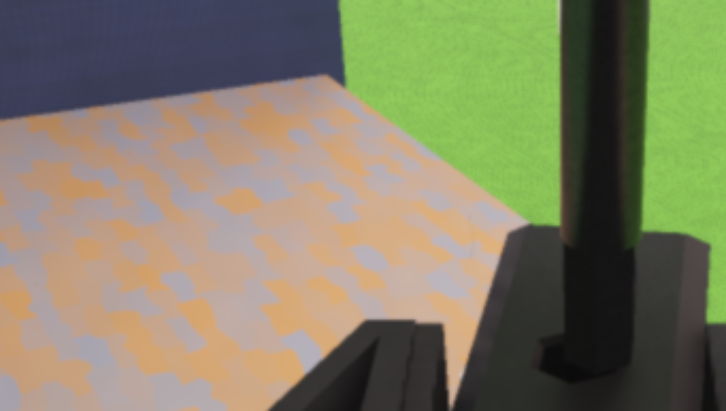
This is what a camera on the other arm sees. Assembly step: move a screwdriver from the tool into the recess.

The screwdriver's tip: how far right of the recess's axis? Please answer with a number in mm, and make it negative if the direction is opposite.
1.7
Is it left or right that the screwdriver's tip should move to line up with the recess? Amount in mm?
Left, 1.7 mm
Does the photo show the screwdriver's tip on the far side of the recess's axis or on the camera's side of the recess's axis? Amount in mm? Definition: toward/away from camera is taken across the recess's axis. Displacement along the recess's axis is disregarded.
Camera's side, 0.1 mm
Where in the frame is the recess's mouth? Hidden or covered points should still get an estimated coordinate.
[576, 355]
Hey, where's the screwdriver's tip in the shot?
[599, 355]
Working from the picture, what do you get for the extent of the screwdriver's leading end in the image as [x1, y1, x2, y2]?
[564, 335, 633, 376]
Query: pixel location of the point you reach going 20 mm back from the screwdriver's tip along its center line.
[603, 93]
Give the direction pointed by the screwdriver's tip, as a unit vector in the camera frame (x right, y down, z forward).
[0.00, 0.82, 0.57]
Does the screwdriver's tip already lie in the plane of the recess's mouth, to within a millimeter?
Yes
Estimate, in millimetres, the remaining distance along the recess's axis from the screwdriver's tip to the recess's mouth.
0.1 mm
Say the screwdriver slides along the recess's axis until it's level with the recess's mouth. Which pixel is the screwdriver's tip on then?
[599, 356]
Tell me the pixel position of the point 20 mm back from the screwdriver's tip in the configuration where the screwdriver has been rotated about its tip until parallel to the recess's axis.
[603, 93]
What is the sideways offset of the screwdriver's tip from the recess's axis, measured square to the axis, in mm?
1.7 mm
